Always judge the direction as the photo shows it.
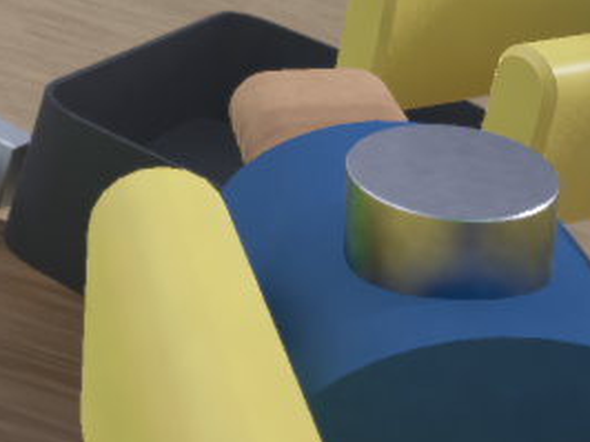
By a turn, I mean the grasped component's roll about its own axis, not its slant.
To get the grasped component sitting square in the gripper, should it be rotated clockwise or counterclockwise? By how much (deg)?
Clockwise, 4.6 deg
